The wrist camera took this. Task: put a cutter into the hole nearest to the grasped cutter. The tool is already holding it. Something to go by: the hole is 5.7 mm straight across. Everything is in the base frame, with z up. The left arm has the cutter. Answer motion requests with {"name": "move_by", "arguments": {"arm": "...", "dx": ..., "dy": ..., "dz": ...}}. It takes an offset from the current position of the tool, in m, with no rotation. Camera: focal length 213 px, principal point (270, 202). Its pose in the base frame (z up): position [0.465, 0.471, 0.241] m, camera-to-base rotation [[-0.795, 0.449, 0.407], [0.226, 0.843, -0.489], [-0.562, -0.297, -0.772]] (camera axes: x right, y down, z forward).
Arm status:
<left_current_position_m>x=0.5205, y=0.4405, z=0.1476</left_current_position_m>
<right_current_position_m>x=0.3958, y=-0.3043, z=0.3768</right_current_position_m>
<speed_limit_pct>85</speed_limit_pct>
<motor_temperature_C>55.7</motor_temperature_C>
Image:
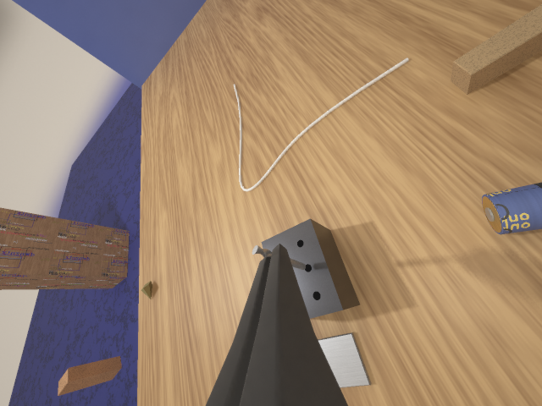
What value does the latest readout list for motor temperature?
55.7 C

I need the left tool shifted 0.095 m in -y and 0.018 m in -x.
{"name": "move_by", "arguments": {"arm": "left", "dx": -0.0180, "dy": -0.0950, "dz": 0.0000}}
